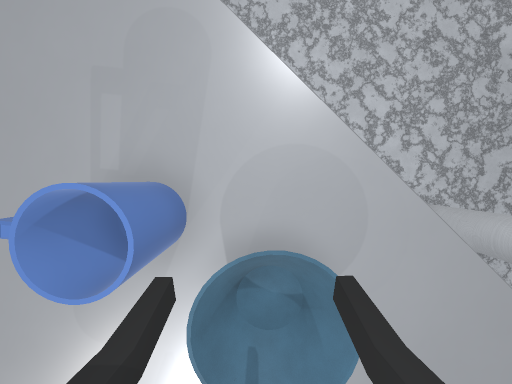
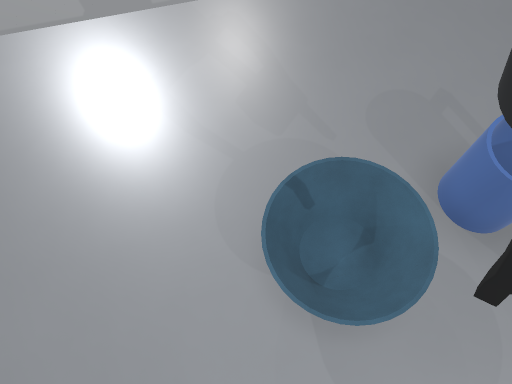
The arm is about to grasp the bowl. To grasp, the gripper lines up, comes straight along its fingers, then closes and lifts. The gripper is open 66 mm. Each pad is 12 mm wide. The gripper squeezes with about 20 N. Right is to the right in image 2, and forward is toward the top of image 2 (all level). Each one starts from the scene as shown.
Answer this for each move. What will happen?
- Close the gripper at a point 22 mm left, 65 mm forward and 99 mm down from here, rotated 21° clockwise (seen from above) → It swings in the fingers, since they grip too far from its center of mass.
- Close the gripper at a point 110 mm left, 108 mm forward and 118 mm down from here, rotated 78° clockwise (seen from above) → A finger hits the bowl on the way in.
